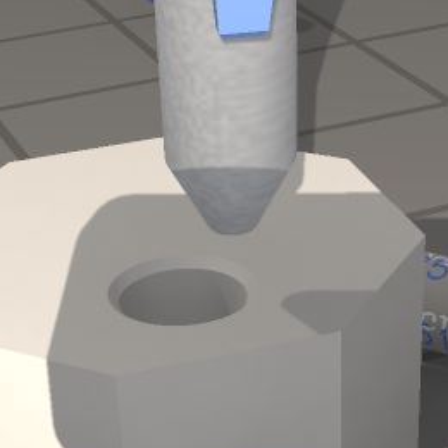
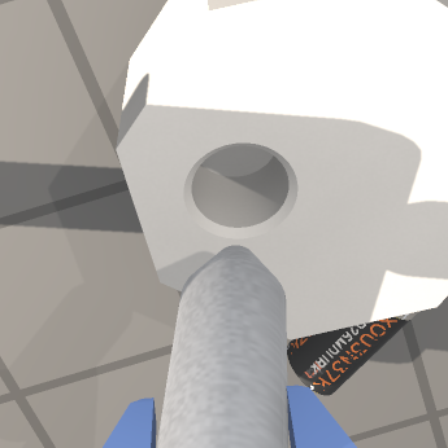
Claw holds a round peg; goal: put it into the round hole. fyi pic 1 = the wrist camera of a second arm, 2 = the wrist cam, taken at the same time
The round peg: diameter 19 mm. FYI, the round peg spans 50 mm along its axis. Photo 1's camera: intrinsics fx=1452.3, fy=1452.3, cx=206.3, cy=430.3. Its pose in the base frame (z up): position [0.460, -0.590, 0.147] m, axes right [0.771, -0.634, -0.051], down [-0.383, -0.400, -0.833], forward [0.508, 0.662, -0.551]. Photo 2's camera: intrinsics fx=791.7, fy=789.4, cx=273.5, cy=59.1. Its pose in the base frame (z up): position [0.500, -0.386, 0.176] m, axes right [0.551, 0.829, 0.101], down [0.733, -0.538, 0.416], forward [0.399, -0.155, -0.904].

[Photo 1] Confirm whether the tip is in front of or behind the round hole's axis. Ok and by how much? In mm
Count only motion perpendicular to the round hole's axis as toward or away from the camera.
In front, 1.2 mm
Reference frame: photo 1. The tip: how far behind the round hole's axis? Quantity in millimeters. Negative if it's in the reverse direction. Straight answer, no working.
-1.2
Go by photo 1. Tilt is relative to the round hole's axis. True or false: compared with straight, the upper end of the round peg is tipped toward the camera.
True
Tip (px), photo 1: (232, 222)
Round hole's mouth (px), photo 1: (182, 288)
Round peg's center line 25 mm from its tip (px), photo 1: (227, 65)
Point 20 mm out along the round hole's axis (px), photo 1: (174, 167)
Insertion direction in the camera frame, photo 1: [0.05, 0.83, 0.55]
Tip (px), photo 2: (236, 261)
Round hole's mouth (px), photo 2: (241, 192)
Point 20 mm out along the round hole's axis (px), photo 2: (248, 255)
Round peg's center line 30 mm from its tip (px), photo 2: (227, 383)
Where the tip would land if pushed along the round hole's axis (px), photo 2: (232, 225)
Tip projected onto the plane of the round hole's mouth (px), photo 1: (235, 289)
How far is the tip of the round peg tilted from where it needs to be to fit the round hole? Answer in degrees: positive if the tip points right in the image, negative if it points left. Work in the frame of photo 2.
+6°
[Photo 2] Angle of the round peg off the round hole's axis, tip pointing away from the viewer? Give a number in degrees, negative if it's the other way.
0
